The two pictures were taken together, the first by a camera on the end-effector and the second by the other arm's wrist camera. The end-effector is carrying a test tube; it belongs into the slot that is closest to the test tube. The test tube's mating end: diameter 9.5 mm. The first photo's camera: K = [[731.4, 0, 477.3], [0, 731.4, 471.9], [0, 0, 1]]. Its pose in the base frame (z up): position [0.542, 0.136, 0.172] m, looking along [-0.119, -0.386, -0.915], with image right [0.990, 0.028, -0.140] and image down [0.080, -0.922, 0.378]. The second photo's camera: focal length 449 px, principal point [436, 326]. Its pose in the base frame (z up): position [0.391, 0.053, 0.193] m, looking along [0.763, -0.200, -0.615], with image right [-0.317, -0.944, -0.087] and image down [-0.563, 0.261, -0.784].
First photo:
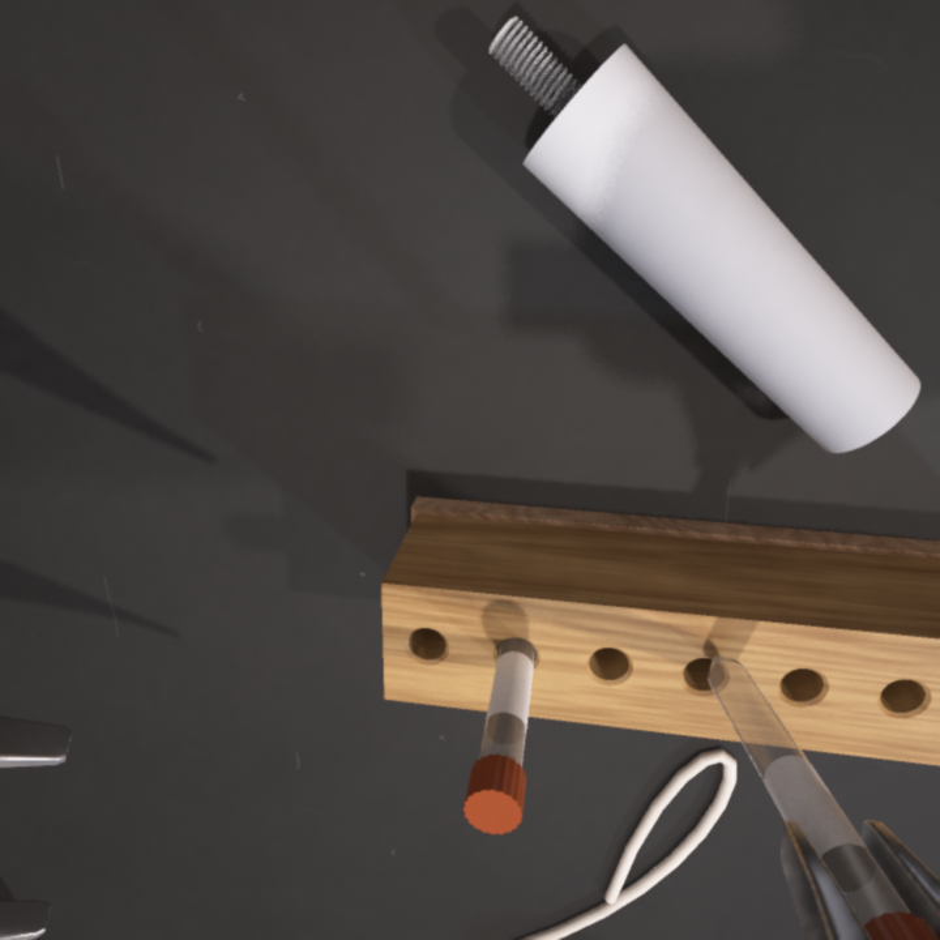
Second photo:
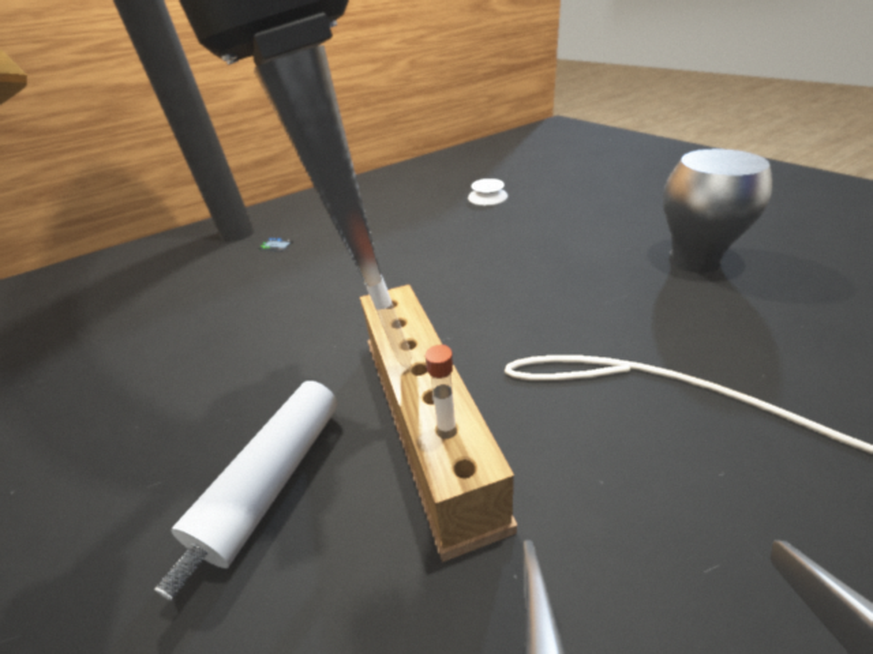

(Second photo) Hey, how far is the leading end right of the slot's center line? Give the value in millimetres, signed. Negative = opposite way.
-6

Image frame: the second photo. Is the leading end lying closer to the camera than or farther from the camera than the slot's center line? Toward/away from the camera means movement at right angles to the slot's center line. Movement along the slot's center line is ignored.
farther

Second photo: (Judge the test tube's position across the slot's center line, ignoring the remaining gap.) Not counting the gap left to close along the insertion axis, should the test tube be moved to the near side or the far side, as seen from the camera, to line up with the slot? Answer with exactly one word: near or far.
near

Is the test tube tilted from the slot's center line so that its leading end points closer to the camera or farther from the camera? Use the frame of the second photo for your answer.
closer

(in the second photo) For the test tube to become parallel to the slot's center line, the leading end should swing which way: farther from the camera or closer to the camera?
farther

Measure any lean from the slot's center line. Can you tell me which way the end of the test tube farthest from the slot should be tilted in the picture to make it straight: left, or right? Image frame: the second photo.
Right

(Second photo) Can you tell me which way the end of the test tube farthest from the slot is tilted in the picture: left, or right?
Left

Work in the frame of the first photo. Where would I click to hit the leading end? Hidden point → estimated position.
[717, 659]

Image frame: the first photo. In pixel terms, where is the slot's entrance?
[704, 676]

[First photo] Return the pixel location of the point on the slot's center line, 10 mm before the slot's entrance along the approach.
[710, 702]

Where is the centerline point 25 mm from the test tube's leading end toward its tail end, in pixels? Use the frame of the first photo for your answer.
[751, 715]

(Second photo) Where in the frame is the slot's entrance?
[419, 368]

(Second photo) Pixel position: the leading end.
[408, 368]

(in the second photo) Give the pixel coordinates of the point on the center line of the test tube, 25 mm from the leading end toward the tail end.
[395, 335]

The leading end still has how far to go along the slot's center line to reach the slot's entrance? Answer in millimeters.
0 mm

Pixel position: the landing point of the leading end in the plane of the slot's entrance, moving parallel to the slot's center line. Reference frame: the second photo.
[408, 369]

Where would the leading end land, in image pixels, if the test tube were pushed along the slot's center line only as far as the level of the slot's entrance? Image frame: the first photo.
[717, 658]

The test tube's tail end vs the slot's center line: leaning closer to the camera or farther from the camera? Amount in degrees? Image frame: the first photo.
6° closer

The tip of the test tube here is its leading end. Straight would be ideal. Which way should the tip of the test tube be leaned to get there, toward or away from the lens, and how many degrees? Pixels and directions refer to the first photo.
Toward the lens, 6°
